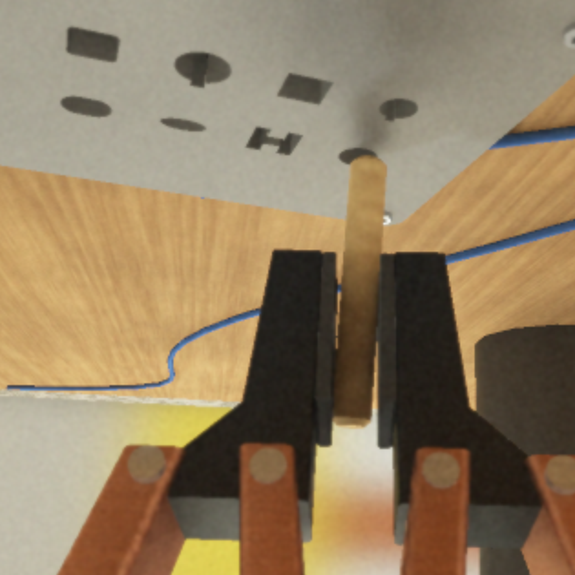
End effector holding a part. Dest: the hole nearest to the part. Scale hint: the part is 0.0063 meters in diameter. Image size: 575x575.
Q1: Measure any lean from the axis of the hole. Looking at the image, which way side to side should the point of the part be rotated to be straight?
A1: Left

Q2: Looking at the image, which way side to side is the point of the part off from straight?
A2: Right

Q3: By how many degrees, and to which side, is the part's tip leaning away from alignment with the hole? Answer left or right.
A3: 2.7 degrees, right

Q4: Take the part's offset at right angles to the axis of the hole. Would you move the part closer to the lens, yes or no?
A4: No

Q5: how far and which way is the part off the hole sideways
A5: 1.9 mm right

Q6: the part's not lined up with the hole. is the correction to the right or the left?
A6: to the left
